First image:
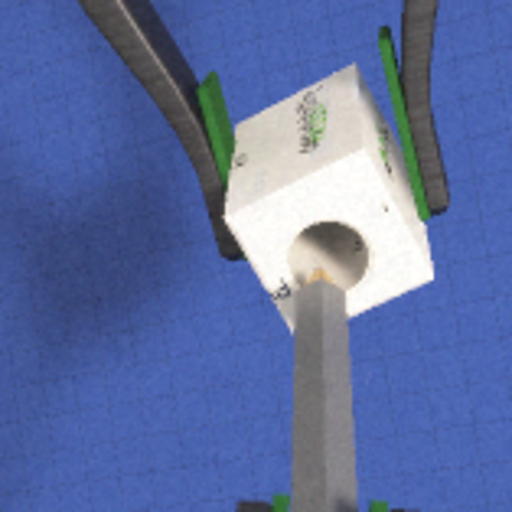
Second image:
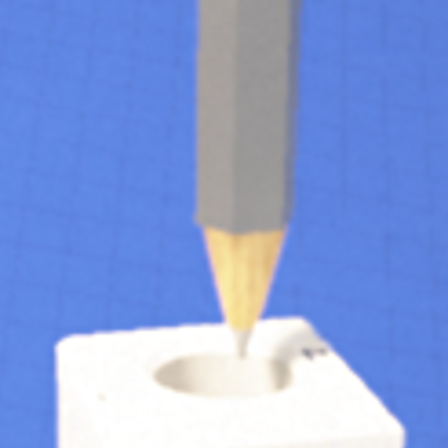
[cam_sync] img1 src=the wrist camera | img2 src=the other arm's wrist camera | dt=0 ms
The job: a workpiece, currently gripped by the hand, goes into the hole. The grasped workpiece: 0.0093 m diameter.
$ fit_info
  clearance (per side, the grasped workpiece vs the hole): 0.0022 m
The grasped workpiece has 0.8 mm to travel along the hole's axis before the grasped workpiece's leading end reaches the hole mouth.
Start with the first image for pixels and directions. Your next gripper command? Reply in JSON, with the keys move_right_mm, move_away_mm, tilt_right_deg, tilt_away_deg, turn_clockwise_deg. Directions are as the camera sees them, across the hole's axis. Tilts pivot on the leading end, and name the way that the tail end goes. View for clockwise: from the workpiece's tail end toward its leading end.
{"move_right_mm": 1.5, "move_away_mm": -0.8, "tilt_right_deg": 0, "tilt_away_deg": 0, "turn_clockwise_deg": 0}

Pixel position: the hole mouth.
(328,261)

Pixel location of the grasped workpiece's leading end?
(319,268)

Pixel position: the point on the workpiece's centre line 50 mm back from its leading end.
(322,421)

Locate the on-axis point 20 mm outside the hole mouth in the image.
(329,314)

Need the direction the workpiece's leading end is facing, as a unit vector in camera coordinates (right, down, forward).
[0.11, -0.48, 0.87]

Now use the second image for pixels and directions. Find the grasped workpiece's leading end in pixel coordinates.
(241,358)

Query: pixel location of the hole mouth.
(224,367)

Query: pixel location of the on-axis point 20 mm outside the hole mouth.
(228,160)

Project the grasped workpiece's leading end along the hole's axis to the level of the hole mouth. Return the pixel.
(241,365)

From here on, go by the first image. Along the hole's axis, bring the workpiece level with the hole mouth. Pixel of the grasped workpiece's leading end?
(319,266)
